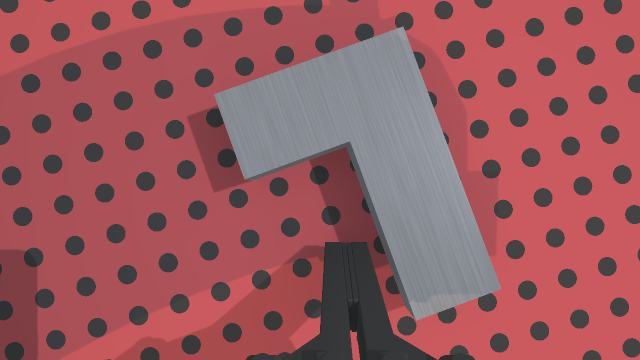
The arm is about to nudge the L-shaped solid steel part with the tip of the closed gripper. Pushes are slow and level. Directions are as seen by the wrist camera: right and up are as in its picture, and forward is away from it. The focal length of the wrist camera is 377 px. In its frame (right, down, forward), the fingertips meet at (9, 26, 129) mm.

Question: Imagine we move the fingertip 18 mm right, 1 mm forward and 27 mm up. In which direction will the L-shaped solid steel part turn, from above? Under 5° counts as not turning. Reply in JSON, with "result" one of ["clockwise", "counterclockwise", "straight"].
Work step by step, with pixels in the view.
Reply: The push goes from (345, 256) to (396, 177).
In the view, it goes mostly up.
The center of mass is at (369, 158).
The push's line passes right of the center of mass.
Pushing up, right of the center of mass, turns it counterclockwise.
Answer: {"result": "counterclockwise"}
